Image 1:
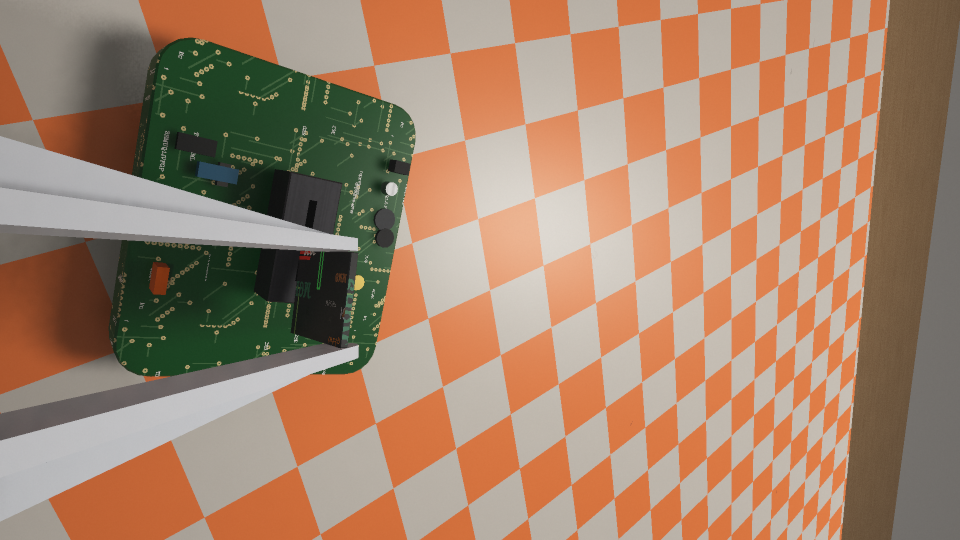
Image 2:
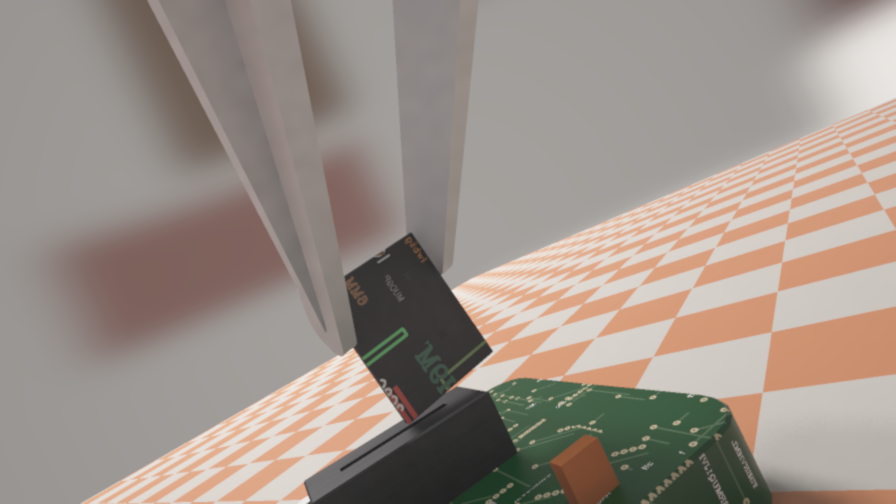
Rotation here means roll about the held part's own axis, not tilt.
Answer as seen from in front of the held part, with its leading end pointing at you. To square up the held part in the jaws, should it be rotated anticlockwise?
No

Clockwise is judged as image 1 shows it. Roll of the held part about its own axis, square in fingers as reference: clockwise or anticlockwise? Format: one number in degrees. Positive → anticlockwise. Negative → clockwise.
-6
